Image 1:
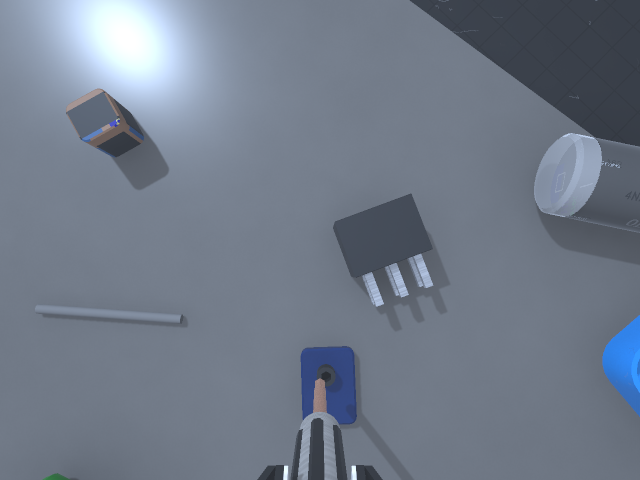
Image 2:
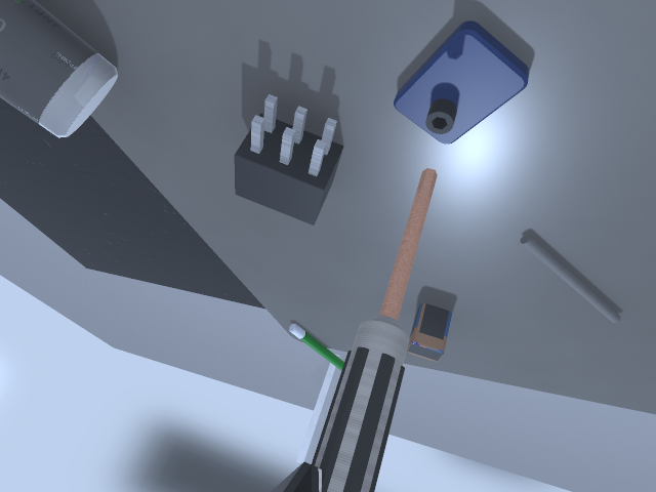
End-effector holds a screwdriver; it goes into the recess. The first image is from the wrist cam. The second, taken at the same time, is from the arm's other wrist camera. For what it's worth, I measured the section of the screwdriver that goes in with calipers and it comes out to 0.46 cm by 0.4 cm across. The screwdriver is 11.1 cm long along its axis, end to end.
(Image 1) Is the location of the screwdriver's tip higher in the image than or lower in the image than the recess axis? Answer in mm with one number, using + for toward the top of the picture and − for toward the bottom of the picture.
1.9

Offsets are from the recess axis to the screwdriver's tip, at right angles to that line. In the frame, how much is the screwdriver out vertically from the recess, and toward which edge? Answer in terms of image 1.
1.9 mm, toward the top edge

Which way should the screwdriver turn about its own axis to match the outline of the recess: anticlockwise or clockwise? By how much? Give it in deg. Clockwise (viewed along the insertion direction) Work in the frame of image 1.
2° anticlockwise

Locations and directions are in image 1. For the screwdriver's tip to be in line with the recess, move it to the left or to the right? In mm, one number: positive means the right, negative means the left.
2.9

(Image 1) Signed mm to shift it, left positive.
-2.9 mm

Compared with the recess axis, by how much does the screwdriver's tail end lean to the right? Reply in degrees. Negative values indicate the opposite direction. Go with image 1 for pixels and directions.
0
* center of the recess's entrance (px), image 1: [326, 376]
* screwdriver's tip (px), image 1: [319, 383]
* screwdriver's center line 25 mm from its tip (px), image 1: [319, 402]
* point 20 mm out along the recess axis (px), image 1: [326, 389]
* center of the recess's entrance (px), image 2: [439, 123]
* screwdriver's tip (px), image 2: [430, 172]
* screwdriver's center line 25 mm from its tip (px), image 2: [411, 238]
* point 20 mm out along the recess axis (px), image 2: [426, 167]
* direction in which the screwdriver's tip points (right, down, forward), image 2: [0.33, -0.80, 0.50]
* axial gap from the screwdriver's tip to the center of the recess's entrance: 18.6 mm
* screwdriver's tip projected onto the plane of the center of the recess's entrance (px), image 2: [441, 131]
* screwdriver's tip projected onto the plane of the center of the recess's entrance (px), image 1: [319, 372]
